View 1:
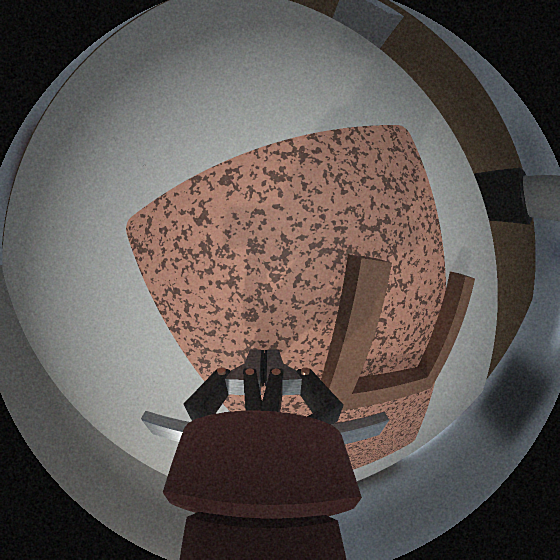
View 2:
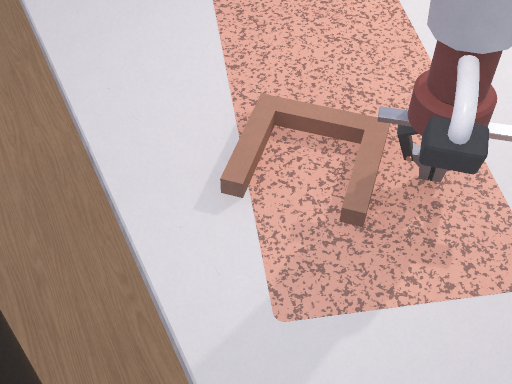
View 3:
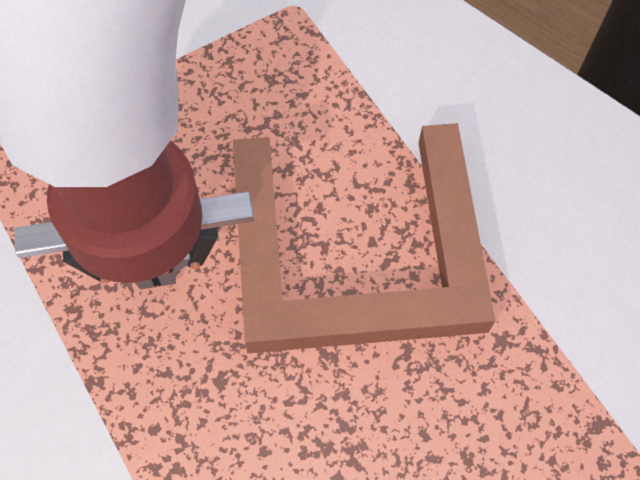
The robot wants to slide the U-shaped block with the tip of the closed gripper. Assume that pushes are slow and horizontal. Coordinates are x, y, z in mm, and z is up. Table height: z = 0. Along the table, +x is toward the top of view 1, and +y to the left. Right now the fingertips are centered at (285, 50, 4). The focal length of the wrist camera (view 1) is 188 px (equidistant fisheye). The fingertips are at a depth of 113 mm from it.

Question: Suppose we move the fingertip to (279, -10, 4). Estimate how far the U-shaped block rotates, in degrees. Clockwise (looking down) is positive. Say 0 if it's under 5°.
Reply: 0
